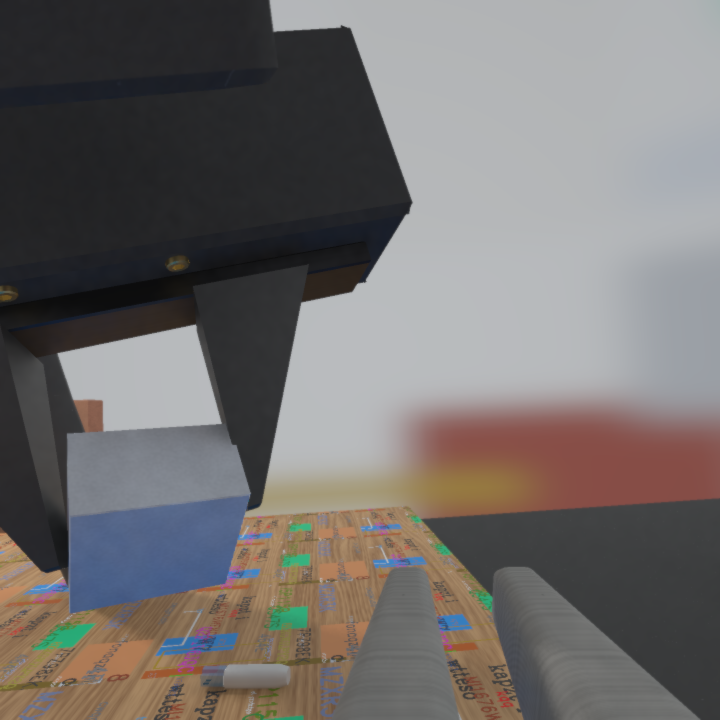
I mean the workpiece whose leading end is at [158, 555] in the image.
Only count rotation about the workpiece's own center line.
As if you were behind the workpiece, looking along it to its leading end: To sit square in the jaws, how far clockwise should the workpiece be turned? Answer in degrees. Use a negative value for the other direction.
+16
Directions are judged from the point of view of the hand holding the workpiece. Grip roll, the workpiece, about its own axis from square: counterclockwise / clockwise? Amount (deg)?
counterclockwise, 16 degrees
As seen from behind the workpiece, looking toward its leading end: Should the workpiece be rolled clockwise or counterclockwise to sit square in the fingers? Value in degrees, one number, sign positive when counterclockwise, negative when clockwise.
-16
